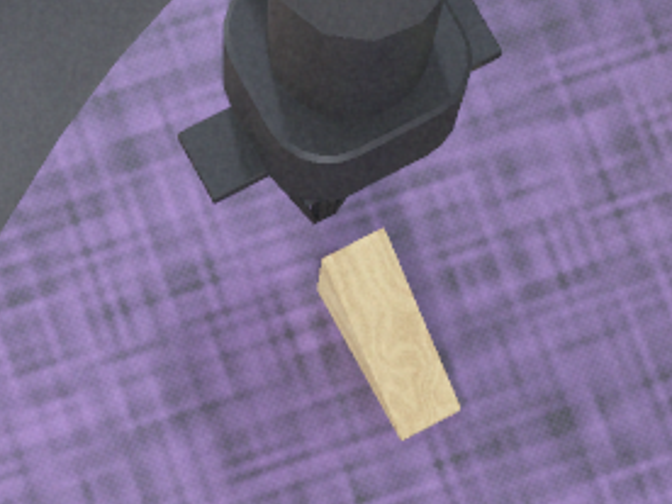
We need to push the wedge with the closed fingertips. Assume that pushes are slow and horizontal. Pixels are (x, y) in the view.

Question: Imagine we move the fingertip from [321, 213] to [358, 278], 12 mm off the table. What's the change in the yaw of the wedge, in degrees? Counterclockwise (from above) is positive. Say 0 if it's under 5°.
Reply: 0
